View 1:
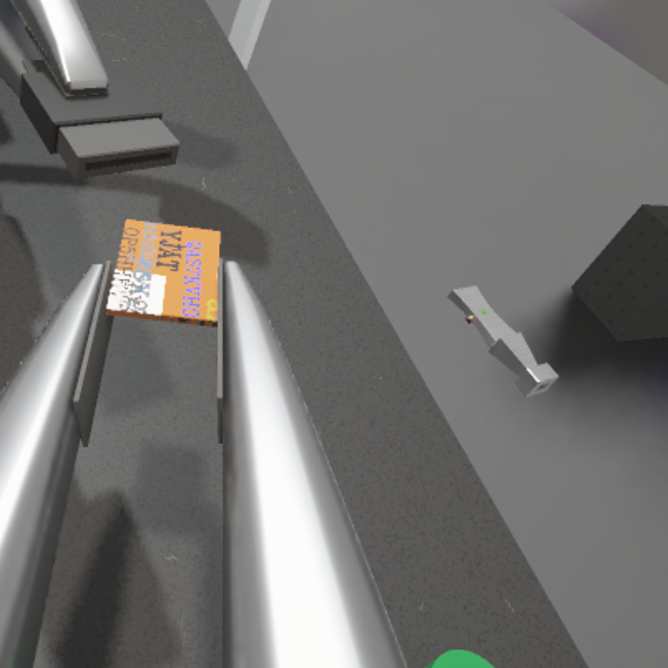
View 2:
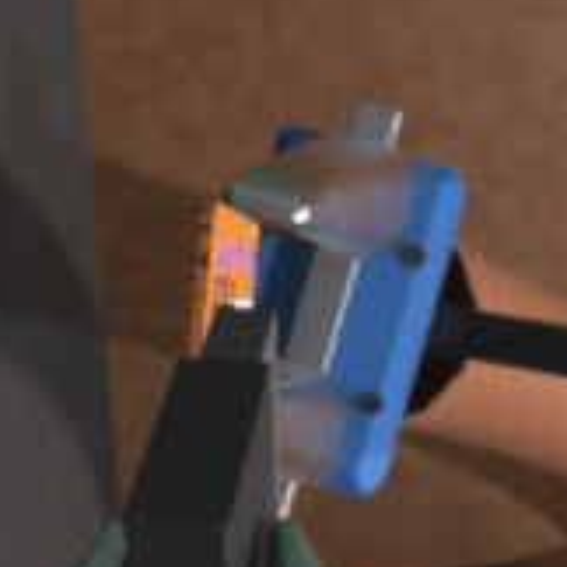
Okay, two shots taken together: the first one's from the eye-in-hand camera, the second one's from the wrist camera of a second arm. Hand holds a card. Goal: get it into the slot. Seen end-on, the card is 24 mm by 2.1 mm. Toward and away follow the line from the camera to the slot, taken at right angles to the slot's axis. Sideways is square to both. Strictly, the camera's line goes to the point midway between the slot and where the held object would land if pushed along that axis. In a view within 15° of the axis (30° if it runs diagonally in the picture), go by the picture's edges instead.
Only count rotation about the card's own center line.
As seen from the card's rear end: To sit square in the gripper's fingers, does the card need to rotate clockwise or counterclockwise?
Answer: Counterclockwise

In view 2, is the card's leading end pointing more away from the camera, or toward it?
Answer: Toward
